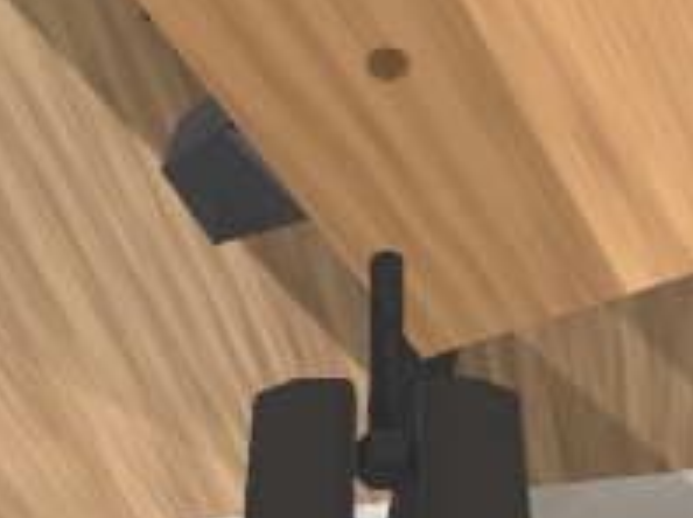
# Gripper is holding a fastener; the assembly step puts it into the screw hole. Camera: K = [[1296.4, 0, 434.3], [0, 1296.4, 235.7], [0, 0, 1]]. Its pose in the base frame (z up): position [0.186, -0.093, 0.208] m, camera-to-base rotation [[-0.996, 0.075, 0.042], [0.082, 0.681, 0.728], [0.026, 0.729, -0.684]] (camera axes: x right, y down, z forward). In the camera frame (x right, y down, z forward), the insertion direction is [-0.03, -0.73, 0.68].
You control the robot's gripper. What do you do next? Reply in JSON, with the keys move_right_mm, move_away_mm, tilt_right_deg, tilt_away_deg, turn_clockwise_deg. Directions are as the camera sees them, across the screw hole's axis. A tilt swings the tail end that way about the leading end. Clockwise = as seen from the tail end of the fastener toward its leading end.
{"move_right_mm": 0.0, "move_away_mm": 0.0, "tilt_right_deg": 0, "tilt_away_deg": 0, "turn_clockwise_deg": 0}
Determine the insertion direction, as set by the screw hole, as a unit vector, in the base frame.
[0.00, 0.00, -1.00]
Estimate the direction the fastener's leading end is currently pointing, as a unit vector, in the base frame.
[0.00, 0.00, -1.00]
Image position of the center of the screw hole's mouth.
(386, 65)
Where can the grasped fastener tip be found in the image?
(386, 260)
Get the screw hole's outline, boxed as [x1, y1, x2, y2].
[365, 49, 407, 82]
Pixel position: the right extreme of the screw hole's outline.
(408, 66)
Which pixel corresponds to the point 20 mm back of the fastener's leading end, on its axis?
(387, 459)
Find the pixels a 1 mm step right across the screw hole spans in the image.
10.1
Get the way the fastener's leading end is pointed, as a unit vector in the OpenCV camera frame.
[-0.03, -0.73, 0.68]
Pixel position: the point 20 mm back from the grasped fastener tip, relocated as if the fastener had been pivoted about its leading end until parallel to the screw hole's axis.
(387, 459)
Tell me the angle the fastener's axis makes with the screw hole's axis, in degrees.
0.0 degrees
